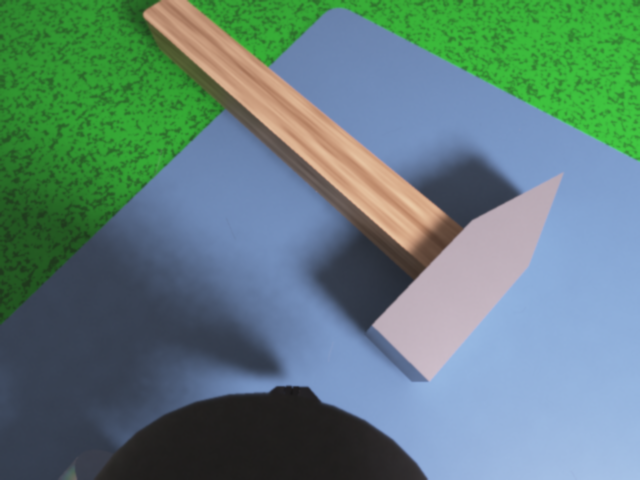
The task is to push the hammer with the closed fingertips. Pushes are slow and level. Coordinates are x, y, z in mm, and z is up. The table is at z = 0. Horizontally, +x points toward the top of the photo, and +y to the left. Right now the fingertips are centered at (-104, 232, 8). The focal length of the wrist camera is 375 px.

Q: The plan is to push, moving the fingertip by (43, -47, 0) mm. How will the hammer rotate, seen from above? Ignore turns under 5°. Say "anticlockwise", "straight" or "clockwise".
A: straight
